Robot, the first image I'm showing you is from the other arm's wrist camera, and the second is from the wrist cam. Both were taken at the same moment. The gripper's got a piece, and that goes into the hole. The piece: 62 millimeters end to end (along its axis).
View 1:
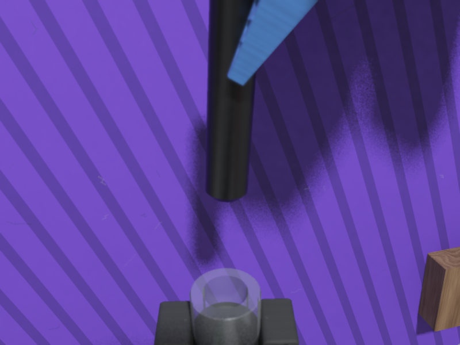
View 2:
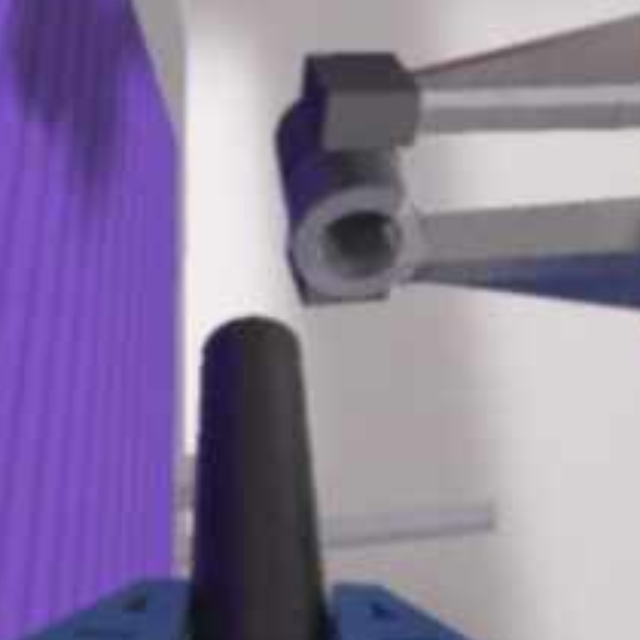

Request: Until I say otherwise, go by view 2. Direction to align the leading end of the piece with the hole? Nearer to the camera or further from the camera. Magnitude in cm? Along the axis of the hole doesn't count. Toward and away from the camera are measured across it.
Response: Further, 0.50 cm
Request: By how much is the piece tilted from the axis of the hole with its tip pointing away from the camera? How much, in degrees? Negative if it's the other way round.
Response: 4
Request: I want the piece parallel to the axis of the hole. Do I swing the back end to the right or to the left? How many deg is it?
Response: Right, 2°
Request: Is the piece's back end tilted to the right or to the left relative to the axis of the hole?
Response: Left
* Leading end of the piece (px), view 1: (226, 194)
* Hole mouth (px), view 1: (225, 291)
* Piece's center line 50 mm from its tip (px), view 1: (234, 19)
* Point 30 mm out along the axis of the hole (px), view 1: (223, 203)
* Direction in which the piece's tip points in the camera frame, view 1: [-0.05, 0.91, 0.42]
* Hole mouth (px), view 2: (360, 245)
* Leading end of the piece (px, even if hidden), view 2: (250, 345)
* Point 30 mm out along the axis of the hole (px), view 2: (401, 396)
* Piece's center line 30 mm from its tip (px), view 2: (256, 548)
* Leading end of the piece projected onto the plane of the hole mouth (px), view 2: (241, 241)
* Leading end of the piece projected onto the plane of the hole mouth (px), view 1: (227, 251)
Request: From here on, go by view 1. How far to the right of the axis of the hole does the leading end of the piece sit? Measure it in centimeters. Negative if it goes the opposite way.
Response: 0.09
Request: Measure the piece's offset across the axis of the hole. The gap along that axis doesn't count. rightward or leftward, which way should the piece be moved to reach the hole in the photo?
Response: leftward
